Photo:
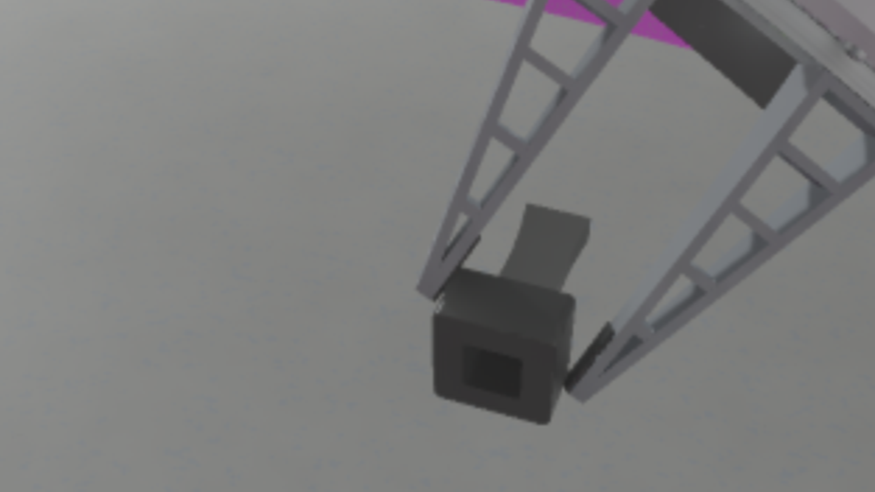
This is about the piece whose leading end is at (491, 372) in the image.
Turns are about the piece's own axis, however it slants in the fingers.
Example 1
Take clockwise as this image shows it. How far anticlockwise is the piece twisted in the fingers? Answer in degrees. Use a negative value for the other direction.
30

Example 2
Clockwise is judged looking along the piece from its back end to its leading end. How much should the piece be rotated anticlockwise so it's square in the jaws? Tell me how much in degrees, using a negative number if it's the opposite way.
30
